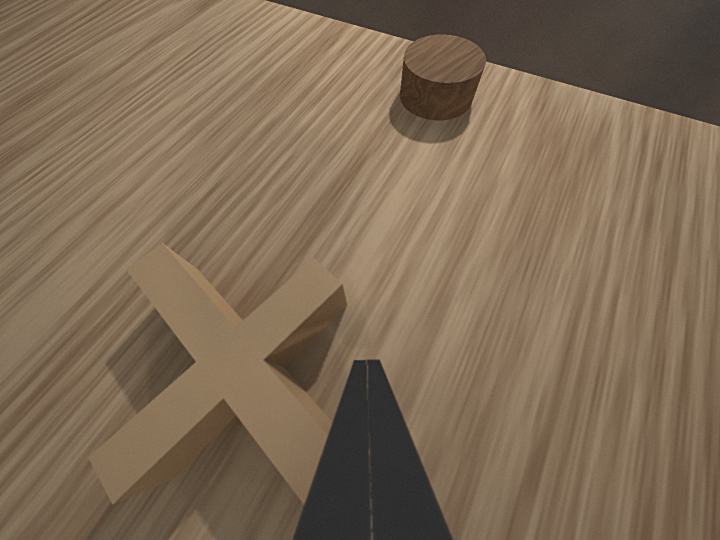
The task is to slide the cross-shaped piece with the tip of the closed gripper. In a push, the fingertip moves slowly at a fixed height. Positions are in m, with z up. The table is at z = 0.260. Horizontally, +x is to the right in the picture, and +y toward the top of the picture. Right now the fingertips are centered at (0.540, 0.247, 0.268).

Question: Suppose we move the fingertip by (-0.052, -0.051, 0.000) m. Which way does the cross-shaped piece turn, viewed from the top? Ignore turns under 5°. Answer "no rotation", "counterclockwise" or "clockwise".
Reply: clockwise
